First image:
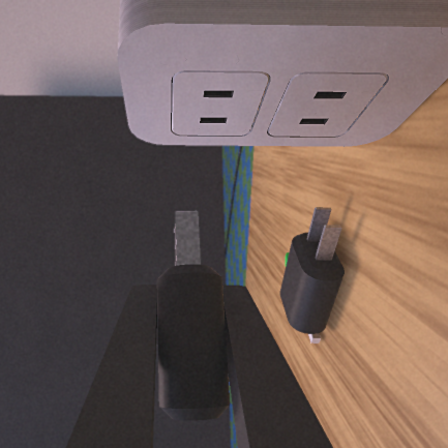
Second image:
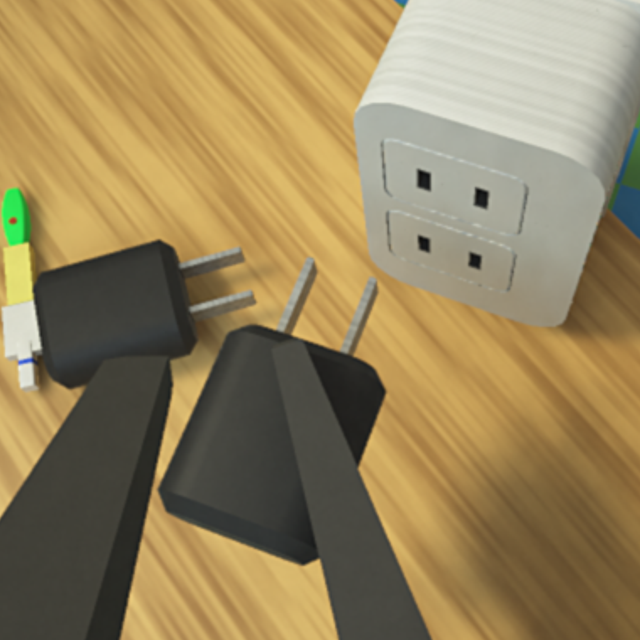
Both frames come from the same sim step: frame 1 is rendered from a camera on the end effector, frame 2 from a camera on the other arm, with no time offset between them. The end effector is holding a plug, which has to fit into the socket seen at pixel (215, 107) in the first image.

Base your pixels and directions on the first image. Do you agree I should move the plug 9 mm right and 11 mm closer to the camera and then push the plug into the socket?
Yes. It's already straight, so go ahead.

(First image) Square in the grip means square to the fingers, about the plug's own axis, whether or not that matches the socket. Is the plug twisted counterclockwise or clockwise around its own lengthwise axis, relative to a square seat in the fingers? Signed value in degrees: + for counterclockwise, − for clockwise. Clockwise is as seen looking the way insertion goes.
0
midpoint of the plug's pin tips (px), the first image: (185, 219)
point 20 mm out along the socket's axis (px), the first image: (217, 173)
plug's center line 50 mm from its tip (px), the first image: (192, 401)
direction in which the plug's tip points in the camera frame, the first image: [-0.03, -0.96, 0.27]
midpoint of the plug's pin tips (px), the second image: (343, 273)
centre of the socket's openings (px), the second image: (452, 189)
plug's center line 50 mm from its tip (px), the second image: (241, 522)
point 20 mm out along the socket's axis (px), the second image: (418, 270)
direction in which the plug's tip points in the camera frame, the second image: [0.35, -0.87, 0.36]
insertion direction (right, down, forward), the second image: [0.37, -0.85, 0.38]
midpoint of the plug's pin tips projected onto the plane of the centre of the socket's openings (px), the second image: (398, 151)
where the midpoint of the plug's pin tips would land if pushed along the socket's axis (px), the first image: (185, 130)
